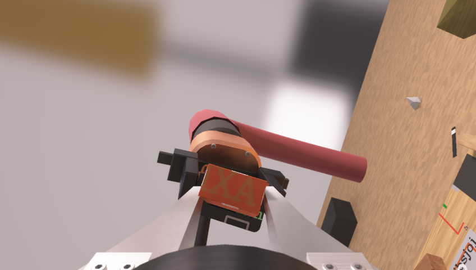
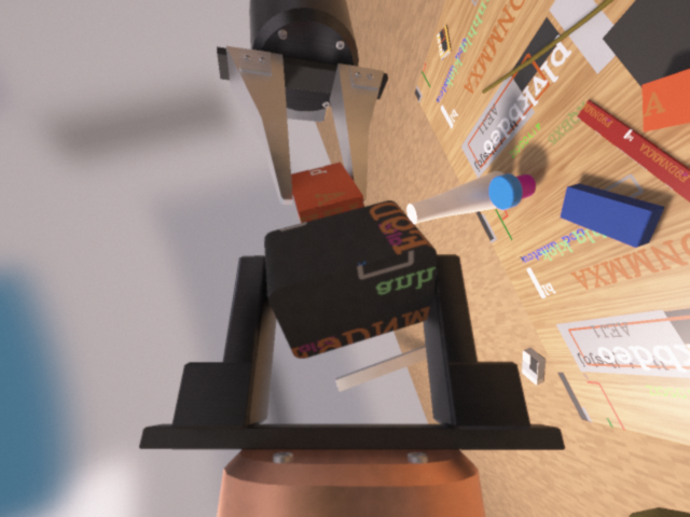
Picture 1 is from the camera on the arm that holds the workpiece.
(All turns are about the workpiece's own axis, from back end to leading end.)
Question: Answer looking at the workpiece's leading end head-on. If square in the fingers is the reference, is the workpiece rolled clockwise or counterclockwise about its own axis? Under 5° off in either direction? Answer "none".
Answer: counterclockwise
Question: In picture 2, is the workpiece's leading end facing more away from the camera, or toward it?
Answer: toward
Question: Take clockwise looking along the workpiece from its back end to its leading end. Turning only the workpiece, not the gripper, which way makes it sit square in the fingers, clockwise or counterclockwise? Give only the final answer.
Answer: counterclockwise
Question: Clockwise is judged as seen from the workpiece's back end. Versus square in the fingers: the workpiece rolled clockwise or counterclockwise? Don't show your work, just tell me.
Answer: clockwise
